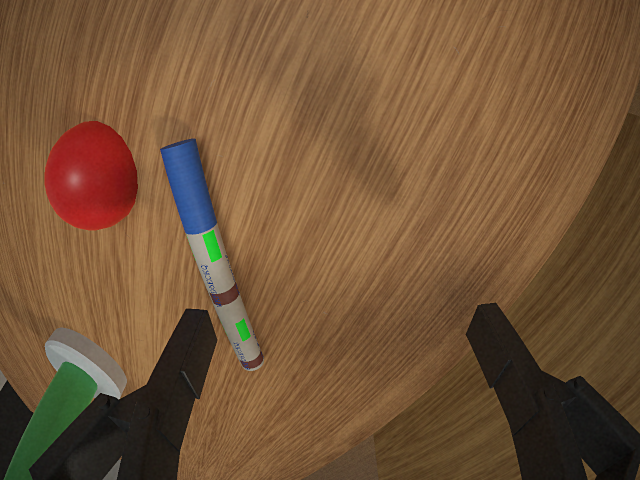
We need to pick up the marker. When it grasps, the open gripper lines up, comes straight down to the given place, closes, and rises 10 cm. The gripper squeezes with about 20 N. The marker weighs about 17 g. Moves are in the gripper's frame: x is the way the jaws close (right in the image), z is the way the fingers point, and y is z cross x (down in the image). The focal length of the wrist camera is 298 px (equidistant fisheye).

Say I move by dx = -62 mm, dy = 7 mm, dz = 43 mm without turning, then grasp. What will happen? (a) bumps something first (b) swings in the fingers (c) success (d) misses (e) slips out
c
